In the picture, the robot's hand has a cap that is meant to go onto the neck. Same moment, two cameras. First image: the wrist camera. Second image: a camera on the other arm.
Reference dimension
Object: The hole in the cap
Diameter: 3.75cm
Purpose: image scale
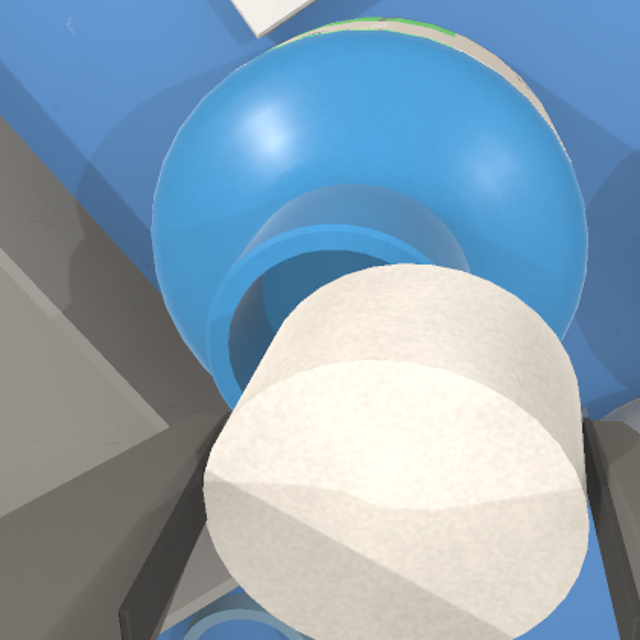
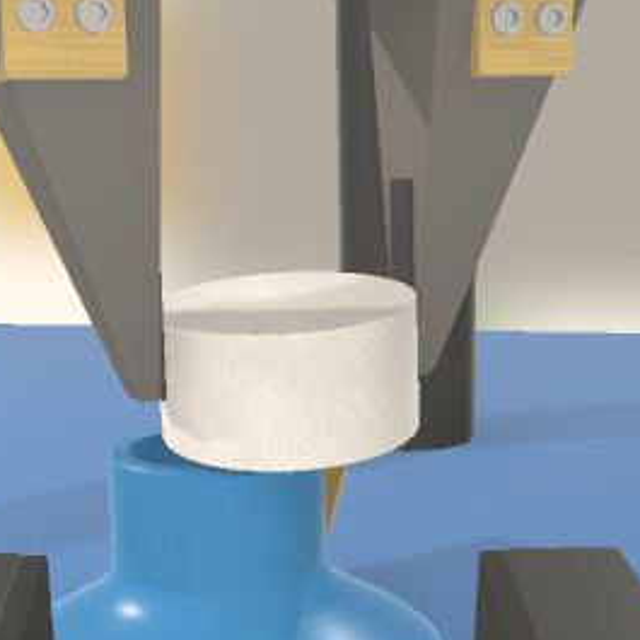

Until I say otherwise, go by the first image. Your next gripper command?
Tilt the cap's tail end 3 degrees right and 6 degrees to the near side, pivoting on its leading end. Move the cap 12 mm left and 3 mm to the near side. Then guide it straight on.
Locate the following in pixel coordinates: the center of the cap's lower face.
(420, 404)
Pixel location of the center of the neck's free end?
(339, 352)
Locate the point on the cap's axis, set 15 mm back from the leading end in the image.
(402, 484)
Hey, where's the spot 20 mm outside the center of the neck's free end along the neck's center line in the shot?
(311, 439)
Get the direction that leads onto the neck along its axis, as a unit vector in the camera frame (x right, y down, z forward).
[-0.01, -0.31, 0.95]
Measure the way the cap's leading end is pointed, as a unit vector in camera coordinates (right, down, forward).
[0.07, -0.40, 0.92]
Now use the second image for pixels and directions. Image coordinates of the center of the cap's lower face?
(290, 426)
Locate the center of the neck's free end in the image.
(216, 446)
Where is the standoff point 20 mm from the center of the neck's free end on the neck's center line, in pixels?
(212, 326)
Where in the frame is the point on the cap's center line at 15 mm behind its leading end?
(285, 338)
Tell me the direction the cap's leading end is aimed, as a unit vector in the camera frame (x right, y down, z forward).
[0.06, 0.95, 0.31]
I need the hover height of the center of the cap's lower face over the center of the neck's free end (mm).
3
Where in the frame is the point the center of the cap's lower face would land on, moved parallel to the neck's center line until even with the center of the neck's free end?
(291, 446)
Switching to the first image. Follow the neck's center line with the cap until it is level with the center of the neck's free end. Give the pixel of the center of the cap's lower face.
(421, 391)
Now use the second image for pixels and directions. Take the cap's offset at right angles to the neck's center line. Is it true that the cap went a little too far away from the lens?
No
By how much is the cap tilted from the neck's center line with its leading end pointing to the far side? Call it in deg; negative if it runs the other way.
7
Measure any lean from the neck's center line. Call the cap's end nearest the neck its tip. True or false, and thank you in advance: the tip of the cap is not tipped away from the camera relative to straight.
False
